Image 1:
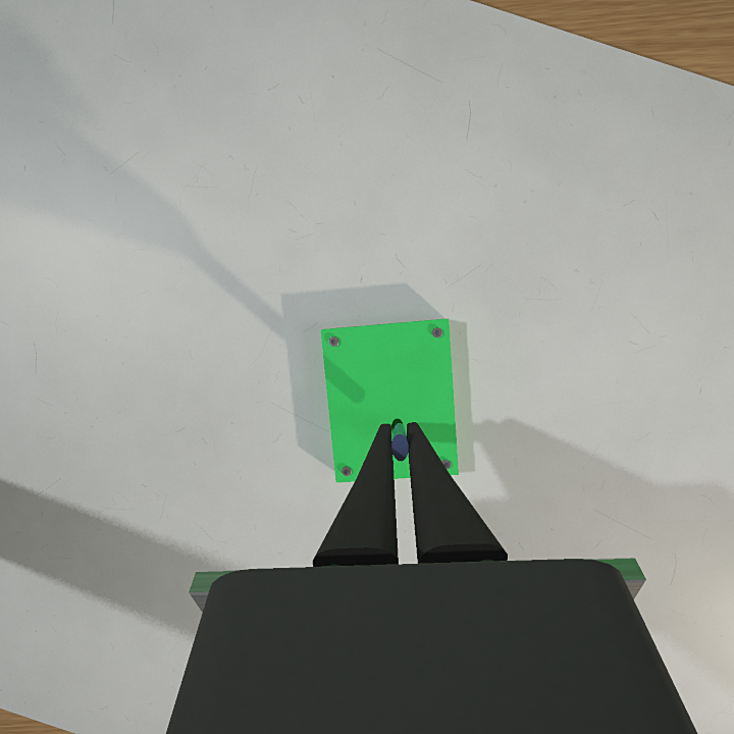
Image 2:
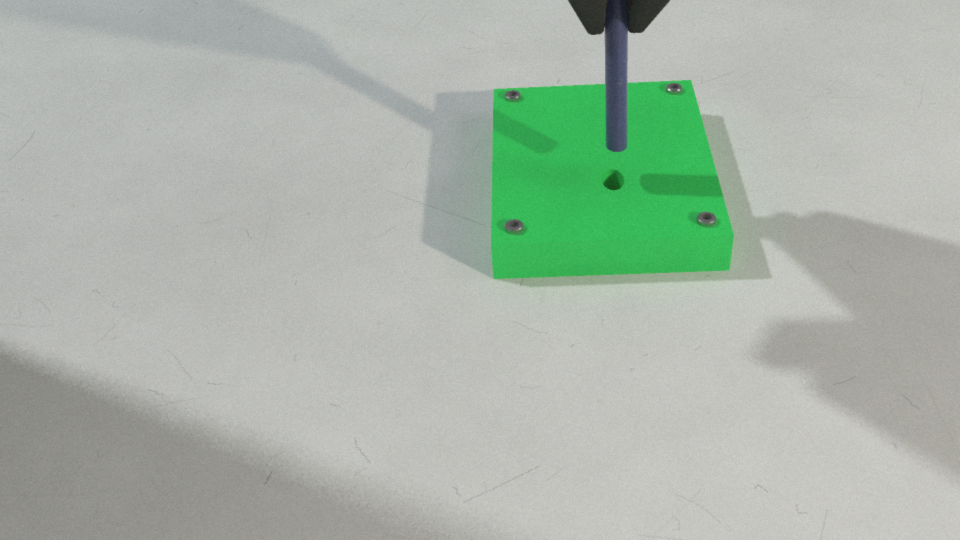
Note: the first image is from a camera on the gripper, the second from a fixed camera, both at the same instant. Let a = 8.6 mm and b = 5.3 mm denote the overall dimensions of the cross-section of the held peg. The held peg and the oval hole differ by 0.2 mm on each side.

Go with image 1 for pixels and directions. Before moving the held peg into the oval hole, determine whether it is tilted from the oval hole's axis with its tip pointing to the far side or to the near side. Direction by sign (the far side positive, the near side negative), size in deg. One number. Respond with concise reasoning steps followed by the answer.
If it were straight, the held peg would be seen about 16° from end-on
It's seen about 6° from end-on
Its back end leans 16 - 6 = 10° to the near side, so its tip points to the far side
So: 10
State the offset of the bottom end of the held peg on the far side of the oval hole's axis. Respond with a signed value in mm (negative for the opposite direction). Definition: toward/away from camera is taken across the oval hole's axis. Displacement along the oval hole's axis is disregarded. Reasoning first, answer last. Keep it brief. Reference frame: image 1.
Image 1: tip at (399, 433), oval hole at (397, 428)
Image 2: tip at (616, 145), oval hole at (612, 179)
Let g be the gap along the axis, d the offset away from image 1's camera, and s the offset to the right in image 1
s ≈ 0.7 mm
In image 1 it looks 2.2 mm out along the axis: 0.27 g + 0.96 d - 0.01 s = 2.2
In image 2 it looks 8.4 mm out along the axis: 0.81 g - 0.58 d + 0.07 s = 8.4
Solving: g = 10.0 mm, d = -0.5 mm
So: -0.5
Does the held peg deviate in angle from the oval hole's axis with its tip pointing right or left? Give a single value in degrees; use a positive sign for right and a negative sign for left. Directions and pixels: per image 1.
1
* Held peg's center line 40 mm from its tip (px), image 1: (400, 445)
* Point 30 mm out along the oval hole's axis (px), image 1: (399, 449)
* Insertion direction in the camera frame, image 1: [0.05, -0.12, 0.99]
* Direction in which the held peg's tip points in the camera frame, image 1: [0.07, 0.05, 1.00]
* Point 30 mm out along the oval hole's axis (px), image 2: (615, 73)
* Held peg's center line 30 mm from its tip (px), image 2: (616, 23)
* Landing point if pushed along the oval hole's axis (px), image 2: (615, 178)
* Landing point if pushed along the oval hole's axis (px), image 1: (399, 426)
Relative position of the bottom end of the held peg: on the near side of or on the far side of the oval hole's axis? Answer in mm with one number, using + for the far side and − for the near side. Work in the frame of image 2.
0.5
